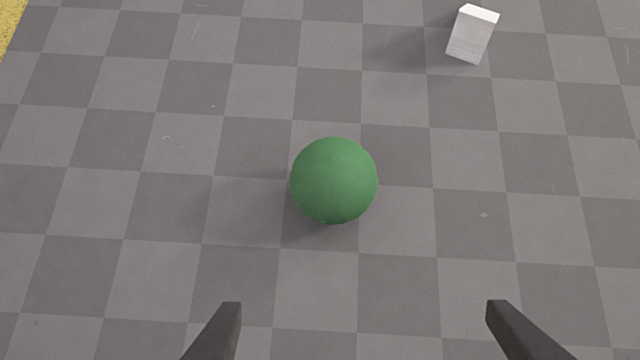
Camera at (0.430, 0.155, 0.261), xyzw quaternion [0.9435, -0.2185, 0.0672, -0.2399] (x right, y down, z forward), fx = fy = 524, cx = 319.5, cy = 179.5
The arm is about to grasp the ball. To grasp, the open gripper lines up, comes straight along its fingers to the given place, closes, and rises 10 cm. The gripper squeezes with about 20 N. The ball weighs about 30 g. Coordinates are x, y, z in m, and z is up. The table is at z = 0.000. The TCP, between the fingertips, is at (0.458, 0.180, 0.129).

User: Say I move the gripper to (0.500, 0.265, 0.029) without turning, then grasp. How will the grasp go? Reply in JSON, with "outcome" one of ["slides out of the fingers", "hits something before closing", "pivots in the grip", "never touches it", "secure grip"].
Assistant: {"outcome": "secure grip"}

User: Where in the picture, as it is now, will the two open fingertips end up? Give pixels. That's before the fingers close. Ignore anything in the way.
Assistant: (275, 177) and (397, 176)

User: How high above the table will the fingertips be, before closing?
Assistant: 0.029 m
